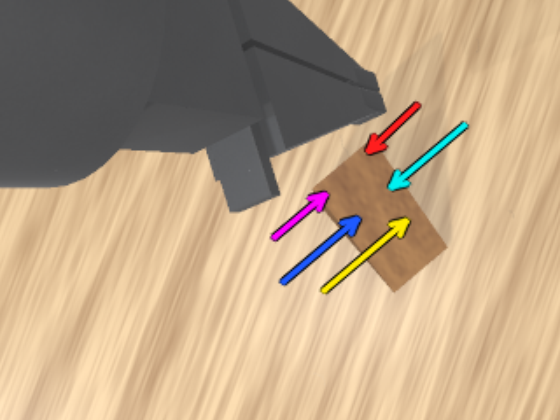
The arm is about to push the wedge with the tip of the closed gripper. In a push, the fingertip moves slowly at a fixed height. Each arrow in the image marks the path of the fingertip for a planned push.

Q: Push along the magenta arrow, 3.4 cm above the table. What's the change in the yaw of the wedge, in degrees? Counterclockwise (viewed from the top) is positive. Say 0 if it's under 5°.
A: -14
